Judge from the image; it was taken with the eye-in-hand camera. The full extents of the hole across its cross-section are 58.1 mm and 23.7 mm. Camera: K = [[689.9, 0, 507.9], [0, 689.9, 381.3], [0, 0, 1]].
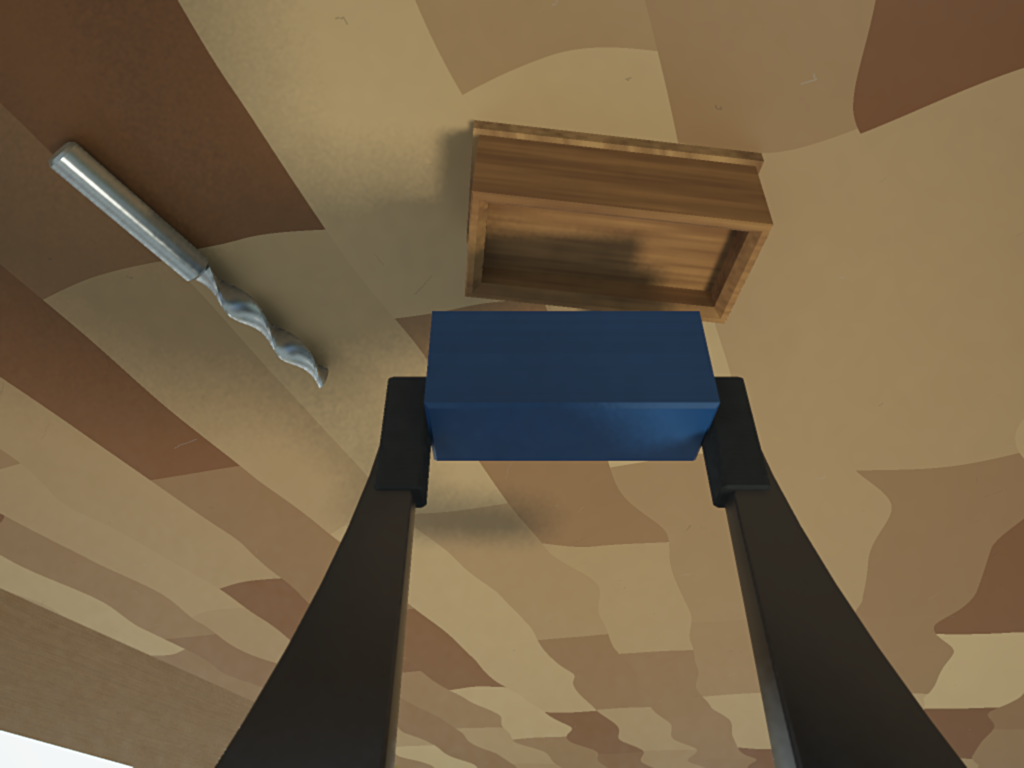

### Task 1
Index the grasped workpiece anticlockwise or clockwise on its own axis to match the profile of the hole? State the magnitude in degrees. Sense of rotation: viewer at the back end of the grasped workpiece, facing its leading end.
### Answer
Clockwise, 5 degrees

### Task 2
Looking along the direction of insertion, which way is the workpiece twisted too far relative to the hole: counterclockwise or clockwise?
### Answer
counterclockwise

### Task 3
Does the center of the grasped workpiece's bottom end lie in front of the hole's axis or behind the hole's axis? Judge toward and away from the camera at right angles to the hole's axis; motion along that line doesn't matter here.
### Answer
Behind

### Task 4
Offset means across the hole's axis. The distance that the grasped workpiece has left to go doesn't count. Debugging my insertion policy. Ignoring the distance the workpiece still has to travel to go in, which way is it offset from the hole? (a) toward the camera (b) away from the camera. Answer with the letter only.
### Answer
b

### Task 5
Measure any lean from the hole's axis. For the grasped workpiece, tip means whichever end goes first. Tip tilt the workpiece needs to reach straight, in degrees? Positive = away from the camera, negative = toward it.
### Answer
+3°

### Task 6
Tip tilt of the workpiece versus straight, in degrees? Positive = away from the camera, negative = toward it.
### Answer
-3°

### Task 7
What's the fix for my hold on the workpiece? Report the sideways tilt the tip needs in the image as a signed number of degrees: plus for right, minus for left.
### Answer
3°

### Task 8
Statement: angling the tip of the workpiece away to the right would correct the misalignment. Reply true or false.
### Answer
true

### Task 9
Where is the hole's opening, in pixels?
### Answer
x=608, y=264

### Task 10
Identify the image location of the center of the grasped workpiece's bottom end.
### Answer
x=562, y=340

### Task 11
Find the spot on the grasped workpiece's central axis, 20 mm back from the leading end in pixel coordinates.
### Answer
x=567, y=416

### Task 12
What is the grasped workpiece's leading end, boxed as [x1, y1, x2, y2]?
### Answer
[436, 310, 694, 367]

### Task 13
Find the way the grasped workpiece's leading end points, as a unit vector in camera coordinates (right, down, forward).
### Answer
[0.00, -0.80, 0.60]

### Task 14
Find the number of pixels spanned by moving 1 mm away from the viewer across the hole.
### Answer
3.3

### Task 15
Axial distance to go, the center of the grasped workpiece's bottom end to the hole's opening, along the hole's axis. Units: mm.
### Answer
19.5 mm

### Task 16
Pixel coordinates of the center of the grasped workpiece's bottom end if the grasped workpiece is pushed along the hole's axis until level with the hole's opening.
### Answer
x=562, y=280
